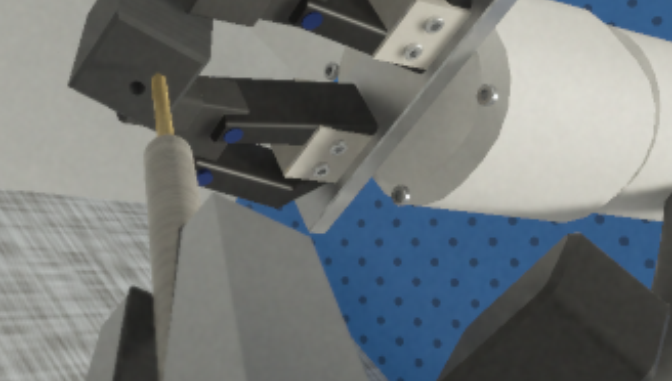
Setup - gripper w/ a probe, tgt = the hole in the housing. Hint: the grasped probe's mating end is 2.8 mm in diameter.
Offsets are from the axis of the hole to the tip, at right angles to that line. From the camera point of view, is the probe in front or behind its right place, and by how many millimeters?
In front, 4.8 mm
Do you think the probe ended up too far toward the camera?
Yes
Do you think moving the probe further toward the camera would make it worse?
Yes
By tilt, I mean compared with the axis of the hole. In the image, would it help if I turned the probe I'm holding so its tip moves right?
Yes
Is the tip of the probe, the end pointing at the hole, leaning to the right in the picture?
No
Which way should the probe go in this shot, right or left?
It should go left.
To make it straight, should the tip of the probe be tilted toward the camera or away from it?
The tip should be tilted 14° toward the camera.
